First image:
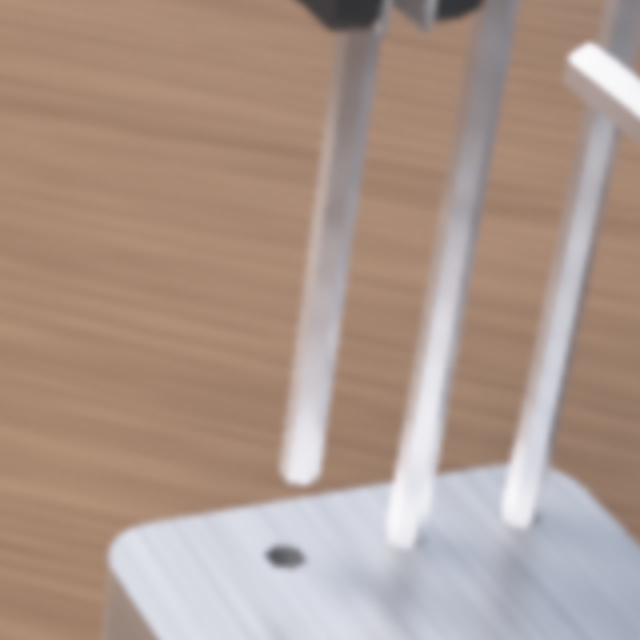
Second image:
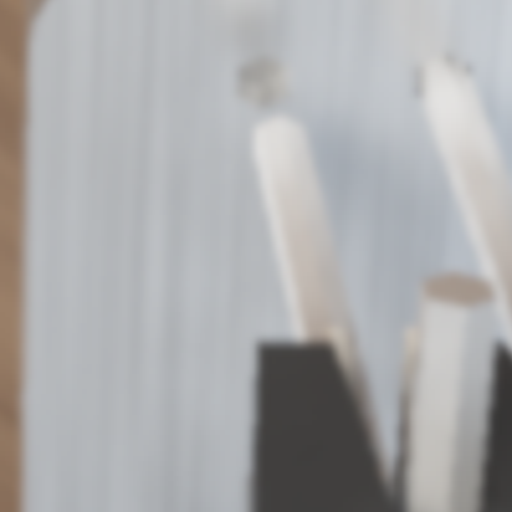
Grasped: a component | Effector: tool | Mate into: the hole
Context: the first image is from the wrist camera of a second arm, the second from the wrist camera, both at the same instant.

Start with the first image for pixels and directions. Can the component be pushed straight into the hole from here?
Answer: Yes. It's lined up and straight, so guide it straight in.
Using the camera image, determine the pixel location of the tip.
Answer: (298, 475)
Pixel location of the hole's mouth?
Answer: (285, 557)
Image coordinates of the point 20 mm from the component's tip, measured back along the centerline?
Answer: (327, 265)
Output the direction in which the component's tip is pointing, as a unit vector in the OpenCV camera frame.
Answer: [-0.06, 0.78, 0.62]
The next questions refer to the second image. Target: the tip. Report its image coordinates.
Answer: (279, 138)
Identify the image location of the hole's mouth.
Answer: (263, 82)
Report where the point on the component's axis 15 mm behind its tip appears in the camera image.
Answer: (305, 246)
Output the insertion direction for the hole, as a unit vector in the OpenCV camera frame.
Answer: [-0.01, -0.48, 0.88]
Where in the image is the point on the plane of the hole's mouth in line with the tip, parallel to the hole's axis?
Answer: (265, 83)
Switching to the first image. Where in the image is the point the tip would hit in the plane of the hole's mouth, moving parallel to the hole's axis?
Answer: (287, 557)
